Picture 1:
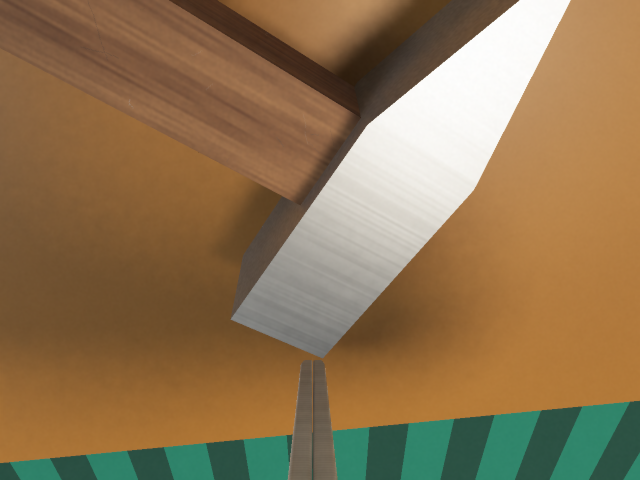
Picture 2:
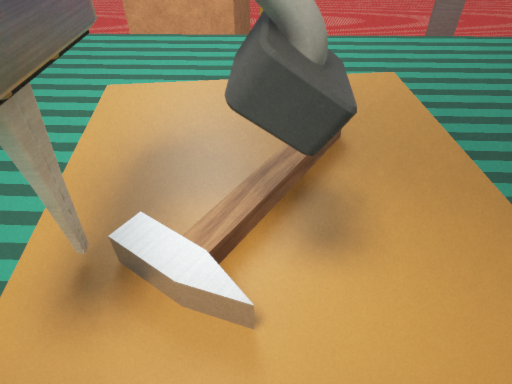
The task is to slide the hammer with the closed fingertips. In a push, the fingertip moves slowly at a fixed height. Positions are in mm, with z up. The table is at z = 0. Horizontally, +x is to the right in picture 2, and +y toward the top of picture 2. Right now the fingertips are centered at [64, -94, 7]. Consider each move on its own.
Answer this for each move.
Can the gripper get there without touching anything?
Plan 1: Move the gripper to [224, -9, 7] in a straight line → No.
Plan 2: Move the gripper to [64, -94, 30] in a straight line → Yes.
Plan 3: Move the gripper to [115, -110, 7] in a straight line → No.
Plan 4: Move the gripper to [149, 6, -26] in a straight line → No.
